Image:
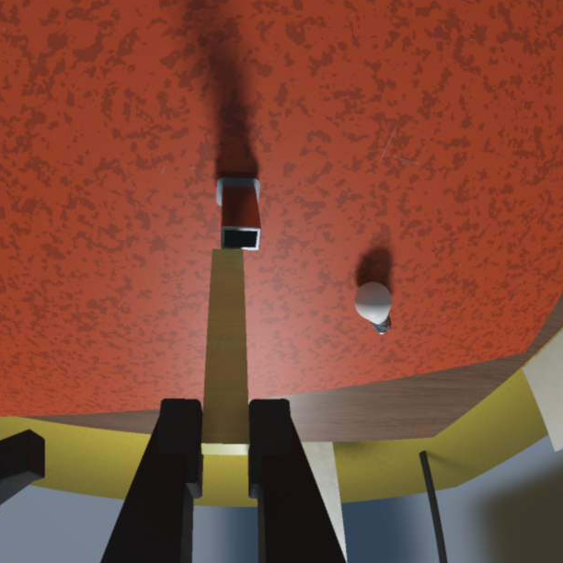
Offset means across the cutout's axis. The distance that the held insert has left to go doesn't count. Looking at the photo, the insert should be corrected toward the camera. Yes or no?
Yes
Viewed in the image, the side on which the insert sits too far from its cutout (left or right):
Left
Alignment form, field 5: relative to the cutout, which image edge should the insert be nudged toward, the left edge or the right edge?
Right edge
